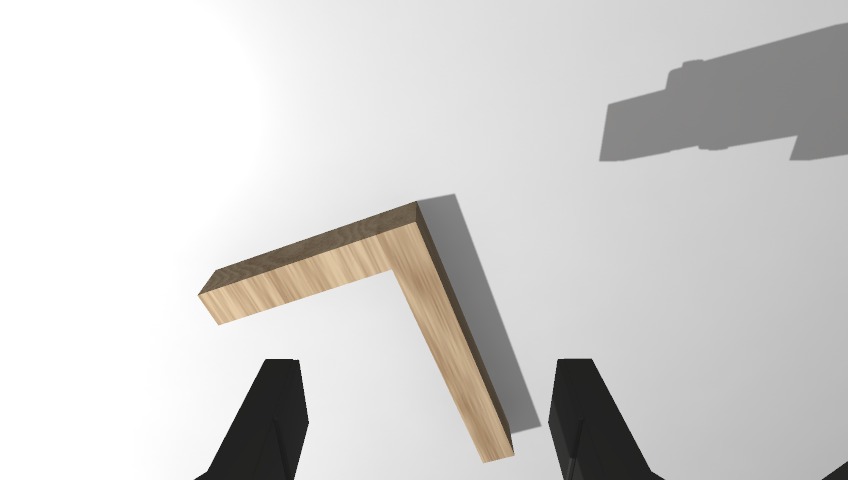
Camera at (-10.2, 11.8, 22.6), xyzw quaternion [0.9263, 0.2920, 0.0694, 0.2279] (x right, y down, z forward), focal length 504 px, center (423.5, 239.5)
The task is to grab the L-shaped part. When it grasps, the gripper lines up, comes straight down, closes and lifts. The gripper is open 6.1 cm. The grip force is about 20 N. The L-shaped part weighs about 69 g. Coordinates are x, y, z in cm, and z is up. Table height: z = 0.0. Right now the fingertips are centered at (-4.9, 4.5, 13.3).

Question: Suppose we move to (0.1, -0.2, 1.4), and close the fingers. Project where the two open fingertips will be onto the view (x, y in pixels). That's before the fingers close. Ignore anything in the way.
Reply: (395, 321) and (513, 320)

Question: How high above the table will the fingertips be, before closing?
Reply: 1.4 cm

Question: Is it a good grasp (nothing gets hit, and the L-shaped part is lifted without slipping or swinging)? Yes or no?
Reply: Yes
